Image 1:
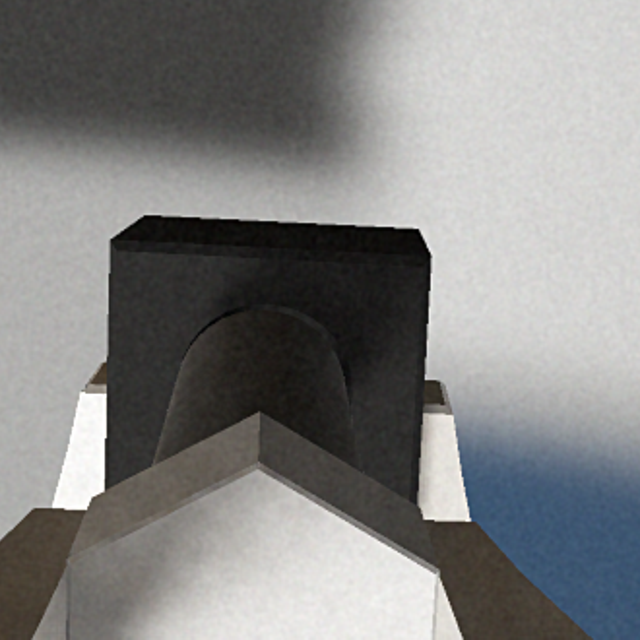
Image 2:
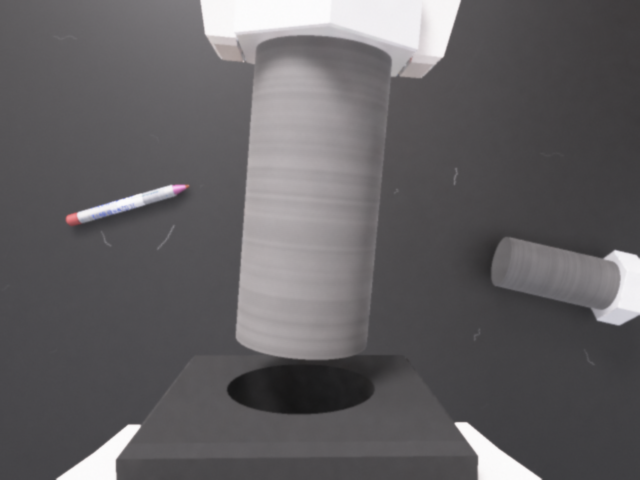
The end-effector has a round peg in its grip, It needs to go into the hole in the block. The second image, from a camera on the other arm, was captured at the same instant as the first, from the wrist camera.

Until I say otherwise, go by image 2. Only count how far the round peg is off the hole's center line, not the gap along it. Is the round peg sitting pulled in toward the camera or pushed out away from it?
Pushed out away from the camera, 3.2 mm.
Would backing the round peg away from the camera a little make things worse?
Yes
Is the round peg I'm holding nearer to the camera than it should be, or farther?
It's farther than it should be.
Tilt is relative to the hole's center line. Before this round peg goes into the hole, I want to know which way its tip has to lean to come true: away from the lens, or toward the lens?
Toward the lens
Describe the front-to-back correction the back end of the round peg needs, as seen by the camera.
Leaning away from the camera
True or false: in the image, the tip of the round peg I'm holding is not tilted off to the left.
False
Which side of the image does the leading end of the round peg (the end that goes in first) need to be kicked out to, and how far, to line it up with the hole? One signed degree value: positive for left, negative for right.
-4°
